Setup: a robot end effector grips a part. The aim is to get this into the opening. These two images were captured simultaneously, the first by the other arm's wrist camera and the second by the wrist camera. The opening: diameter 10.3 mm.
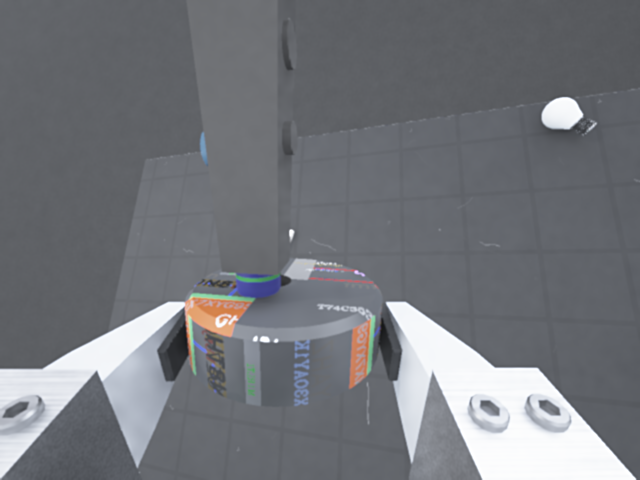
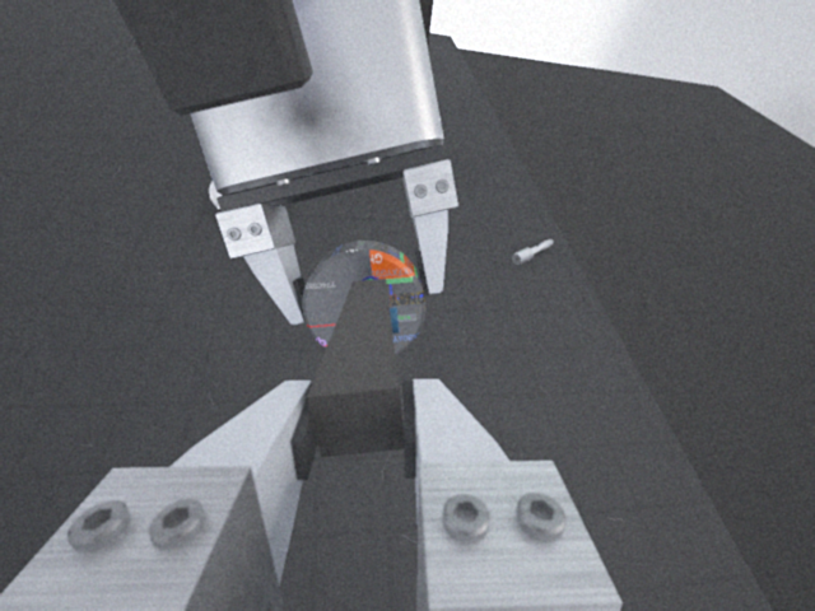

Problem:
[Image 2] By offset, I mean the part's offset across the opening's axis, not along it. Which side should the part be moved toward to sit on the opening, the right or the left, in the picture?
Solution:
right
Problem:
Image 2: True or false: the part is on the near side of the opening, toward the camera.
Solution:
True
